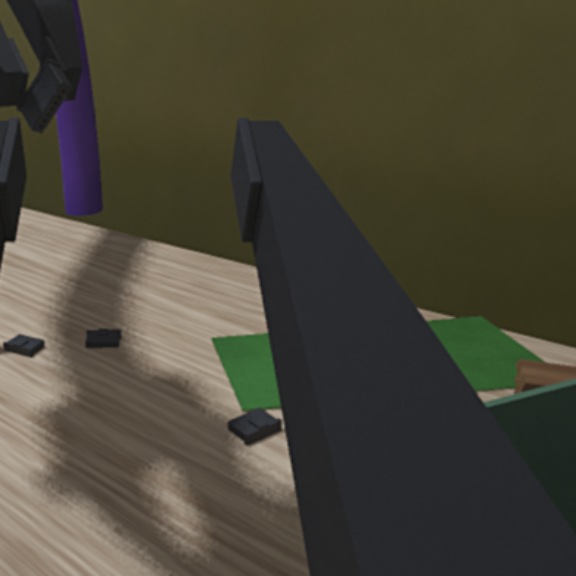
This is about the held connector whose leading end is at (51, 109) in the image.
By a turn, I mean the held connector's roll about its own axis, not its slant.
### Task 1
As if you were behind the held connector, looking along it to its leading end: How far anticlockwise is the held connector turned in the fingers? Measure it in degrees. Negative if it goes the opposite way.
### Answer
26
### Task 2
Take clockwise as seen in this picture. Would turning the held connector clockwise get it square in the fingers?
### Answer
no
